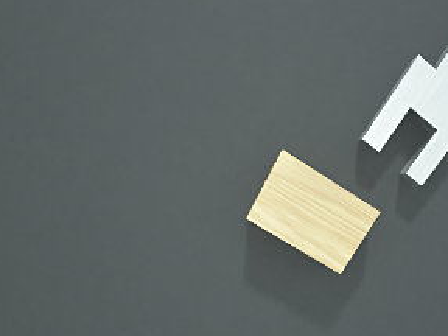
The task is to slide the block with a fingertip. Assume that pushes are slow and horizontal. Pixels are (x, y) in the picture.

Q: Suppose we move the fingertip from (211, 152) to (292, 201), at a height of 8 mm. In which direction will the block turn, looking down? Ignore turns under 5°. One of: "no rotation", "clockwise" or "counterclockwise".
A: no rotation
